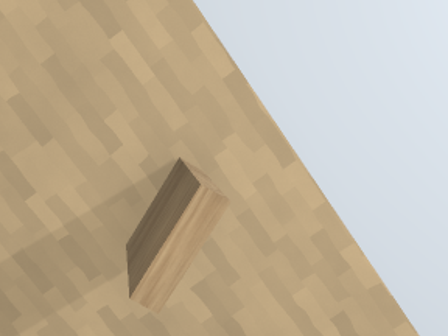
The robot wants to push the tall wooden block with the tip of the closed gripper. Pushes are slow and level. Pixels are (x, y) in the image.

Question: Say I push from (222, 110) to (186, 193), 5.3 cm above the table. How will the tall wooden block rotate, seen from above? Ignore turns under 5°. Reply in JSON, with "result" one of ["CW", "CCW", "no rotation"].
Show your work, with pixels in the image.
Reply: In the image, it goes mostly down.
The center of mass is at (170, 226). Projected to the push's height, it's at (172, 233).
The push's line passes through the center of mass.
Pushing down, through the center of mass, slides it with almost no turn.
Answer: {"result": "no rotation"}
